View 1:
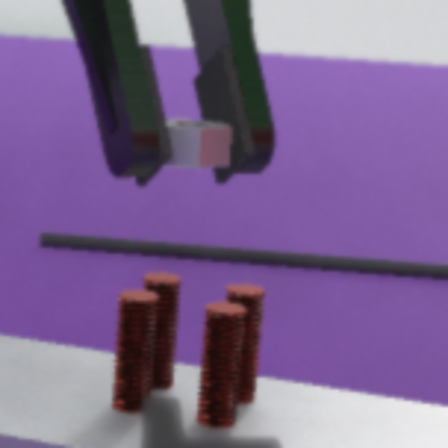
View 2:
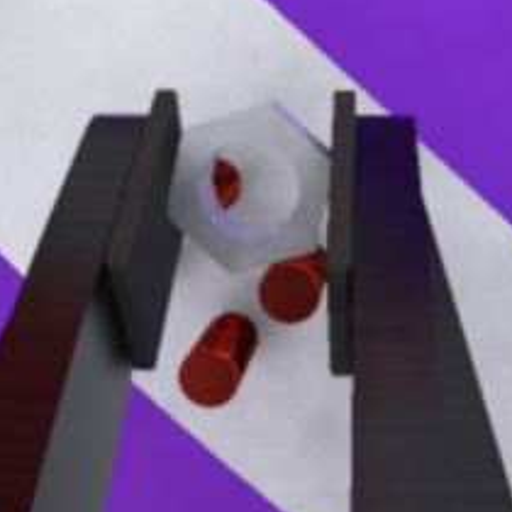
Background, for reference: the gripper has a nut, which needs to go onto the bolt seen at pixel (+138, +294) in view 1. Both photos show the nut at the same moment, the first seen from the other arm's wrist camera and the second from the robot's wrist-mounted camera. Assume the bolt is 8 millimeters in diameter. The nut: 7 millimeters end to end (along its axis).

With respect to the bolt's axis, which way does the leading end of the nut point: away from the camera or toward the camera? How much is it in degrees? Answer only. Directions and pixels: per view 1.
toward, 3°
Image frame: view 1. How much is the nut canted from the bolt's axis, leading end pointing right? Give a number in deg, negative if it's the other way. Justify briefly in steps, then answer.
Leading end at [188, 163]
10 mm back along its center line: [191, 105]
If it were straight, that would be at [192, 106]
The difference has a component of 1.2 px left
At about 5.77 px/mm, that's 1.2 / 5.77 = 0.2 mm
Its tail end leans asin(0.2 / 10) = 1° that way, so its leading end points right
Final answer: 1
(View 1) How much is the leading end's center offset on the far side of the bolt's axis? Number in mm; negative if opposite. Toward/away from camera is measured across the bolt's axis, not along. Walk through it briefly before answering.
View 1: leading end at [188, 163], bolt at [138, 294]
View 2: leading end at [258, 180], bolt at [289, 294]
Let g be the gap along the axis, d the offset away from view 1's camera, and s the offset to the right in view 1
s ≈ 7.4 mm
In view 1 it looks 23.7 mm out along the axis: 0.96 g + 0.27 d = 23.7
In view 2 it looks -8.4 mm out along the axis: 0.21 g + 0.98 d - 0.07 s = -8.4
Solving: g = 28.7 mm, d = -14.2 mm
Final answer: -14.2
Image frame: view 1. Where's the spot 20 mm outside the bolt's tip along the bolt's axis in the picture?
[145, 191]
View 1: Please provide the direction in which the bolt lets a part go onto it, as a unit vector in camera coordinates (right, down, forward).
[-0.04, 0.96, 0.29]
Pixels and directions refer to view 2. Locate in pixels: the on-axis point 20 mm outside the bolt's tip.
[273, 332]
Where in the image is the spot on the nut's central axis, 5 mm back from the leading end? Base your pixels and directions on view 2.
[251, 187]
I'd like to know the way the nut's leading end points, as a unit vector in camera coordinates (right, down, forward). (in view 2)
[0.00, 0.02, 1.00]
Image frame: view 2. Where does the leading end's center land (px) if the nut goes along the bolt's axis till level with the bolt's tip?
[284, 162]
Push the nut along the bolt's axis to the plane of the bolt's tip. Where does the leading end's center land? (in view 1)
[177, 318]
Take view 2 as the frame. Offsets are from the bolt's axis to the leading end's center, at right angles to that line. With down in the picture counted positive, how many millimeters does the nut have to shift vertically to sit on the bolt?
16.0 mm
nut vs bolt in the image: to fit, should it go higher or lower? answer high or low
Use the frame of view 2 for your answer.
low
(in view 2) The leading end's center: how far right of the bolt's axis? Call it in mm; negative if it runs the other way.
-0.5
